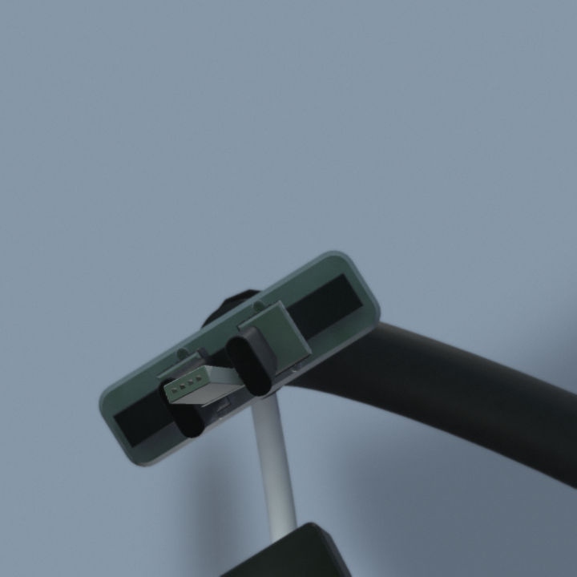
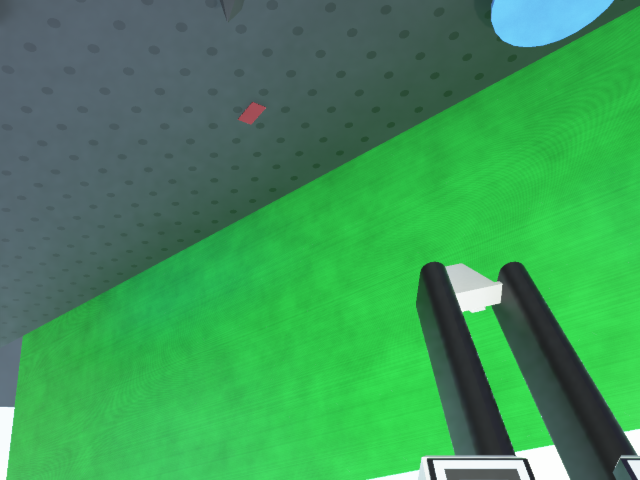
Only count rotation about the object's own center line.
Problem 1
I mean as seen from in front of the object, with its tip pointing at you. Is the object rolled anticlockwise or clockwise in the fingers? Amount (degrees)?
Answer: 8° clockwise
